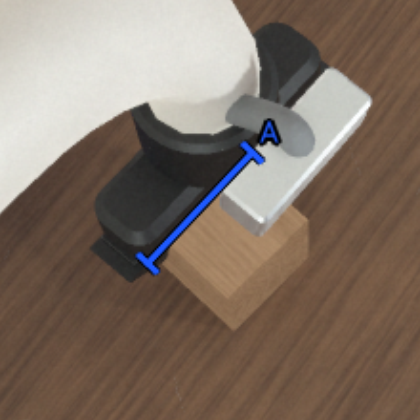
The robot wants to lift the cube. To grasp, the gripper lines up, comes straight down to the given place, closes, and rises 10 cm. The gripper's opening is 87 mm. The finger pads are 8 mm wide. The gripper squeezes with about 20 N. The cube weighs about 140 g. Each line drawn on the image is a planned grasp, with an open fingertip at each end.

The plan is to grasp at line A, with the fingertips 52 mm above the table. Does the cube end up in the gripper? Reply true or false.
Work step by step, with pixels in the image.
Open fingertips: (147, 263) and (252, 152)
Way in: clear.
The fingers overlap it by 10 mm from their tips.
Width at the pads: 61 mm
Once gripped, the pads press on it head-on.
Weight: about 140 g
Center of mass: (230, 241), 20 mm horizontally from the middle of where it's gripped
The pads can hold that.
Answer: true
